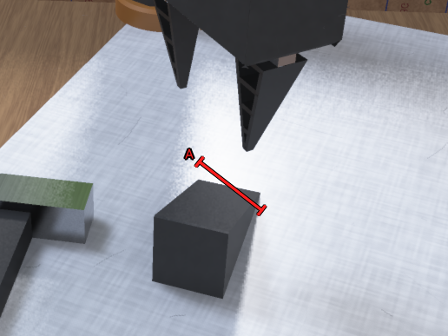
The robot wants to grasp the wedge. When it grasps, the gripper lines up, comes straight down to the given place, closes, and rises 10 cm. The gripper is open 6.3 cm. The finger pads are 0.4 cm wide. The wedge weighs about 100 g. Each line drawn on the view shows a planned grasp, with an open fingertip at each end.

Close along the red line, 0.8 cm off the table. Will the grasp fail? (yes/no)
yes
